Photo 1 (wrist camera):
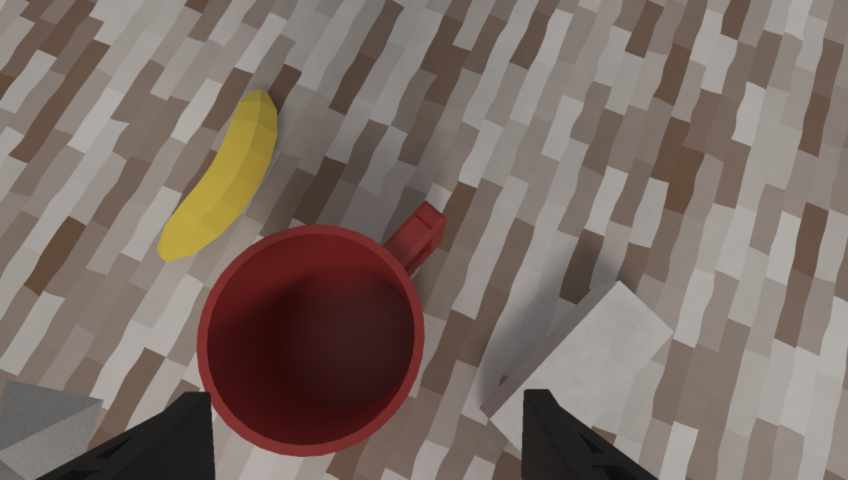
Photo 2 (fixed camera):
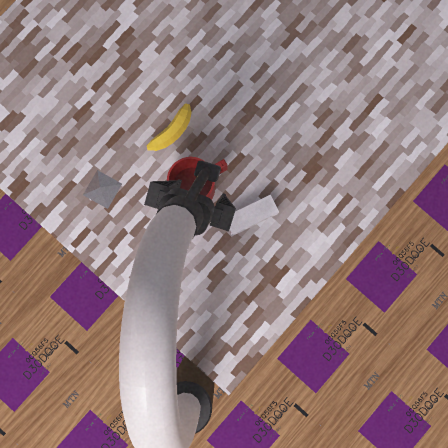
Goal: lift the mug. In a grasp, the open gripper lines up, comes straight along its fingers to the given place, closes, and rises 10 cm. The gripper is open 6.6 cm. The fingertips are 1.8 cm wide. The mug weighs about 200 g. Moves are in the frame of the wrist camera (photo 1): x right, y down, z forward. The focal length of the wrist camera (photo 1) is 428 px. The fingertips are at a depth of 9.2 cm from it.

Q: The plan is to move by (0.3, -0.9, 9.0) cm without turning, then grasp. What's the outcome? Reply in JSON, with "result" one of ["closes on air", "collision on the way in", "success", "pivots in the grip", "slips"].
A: {"result": "success"}

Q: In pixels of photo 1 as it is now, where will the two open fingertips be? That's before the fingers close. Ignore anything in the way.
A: (324, 318) and (479, 318)

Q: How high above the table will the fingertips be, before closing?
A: 4.8 cm

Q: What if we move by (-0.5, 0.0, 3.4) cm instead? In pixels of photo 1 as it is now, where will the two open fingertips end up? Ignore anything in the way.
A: (254, 382) and (478, 381)

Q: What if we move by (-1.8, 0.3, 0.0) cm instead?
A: (130, 450) and (439, 447)

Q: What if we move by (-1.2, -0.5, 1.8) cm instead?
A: (202, 384) and (458, 383)

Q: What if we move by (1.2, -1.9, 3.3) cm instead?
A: (309, 319) and (534, 318)

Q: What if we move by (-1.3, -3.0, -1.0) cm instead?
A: (118, 304) and (466, 303)

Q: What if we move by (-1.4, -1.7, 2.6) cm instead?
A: (210, 331) and (451, 330)
